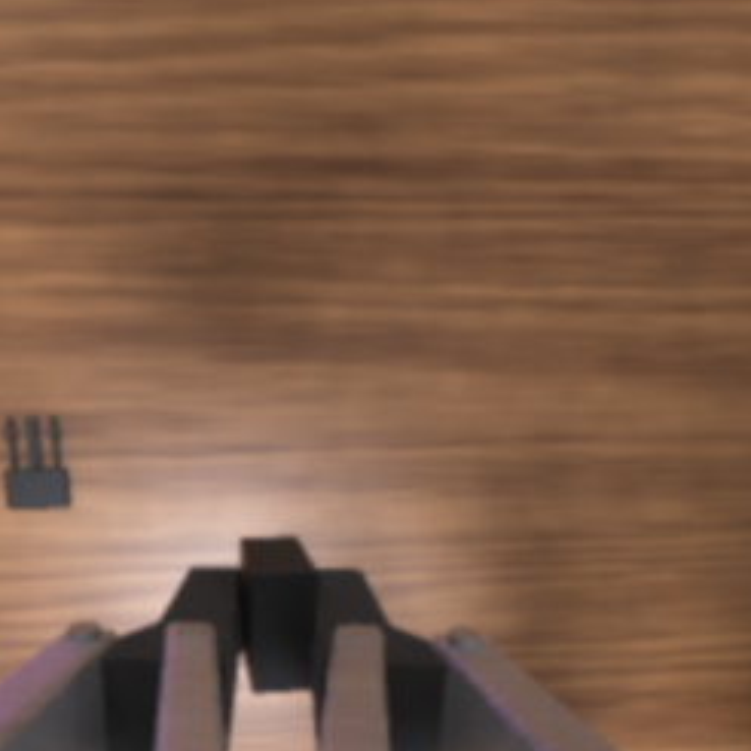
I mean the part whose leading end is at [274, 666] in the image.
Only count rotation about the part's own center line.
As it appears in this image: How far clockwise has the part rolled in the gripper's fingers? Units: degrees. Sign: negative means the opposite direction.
-9
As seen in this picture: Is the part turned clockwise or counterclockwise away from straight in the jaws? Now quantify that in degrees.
counterclockwise, 9 deg
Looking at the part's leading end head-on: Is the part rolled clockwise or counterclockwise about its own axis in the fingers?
clockwise
